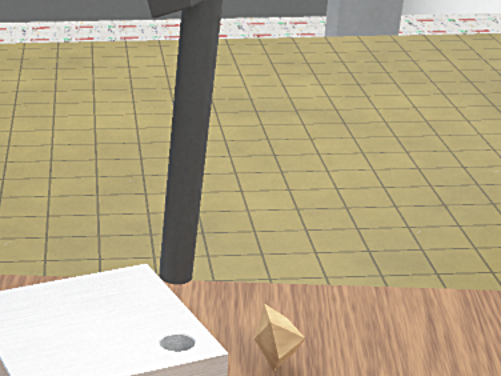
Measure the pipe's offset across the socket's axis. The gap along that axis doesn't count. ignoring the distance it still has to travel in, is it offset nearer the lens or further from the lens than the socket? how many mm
nearer the lens, 1.8 mm
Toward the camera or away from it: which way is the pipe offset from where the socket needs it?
Toward
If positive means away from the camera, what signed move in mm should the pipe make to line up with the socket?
+1.8 mm
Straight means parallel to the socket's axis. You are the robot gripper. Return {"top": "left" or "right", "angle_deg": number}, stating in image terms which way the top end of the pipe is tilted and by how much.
{"top": "right", "angle_deg": 4}
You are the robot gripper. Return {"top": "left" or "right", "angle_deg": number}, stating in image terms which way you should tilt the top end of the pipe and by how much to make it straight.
{"top": "left", "angle_deg": 4}
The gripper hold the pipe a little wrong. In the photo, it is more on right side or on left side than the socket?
Left side
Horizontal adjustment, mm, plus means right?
0.8 mm
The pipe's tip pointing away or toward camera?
away
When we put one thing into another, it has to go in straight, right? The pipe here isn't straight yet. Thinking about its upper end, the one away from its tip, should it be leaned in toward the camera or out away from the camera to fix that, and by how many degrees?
Out away from the camera, 2 degrees.
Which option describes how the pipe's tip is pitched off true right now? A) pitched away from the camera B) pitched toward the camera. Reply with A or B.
A
